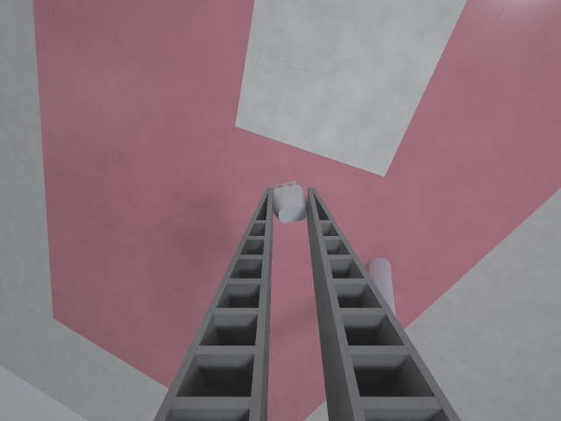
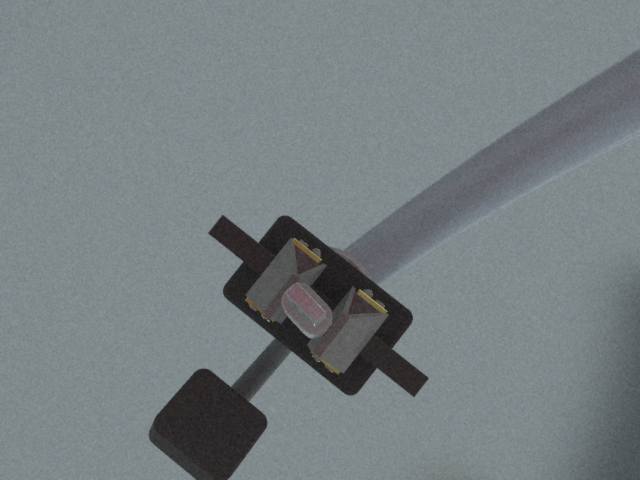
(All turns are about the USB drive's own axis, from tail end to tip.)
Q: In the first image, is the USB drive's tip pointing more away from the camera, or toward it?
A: away
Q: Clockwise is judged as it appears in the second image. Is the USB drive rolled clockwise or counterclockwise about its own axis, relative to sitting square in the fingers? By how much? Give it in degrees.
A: 8° clockwise
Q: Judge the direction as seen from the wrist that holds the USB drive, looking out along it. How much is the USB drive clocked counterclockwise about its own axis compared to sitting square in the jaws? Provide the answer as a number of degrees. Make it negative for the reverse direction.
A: 8
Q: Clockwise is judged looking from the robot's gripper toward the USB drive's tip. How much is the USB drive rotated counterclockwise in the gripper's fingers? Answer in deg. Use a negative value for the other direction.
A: 8
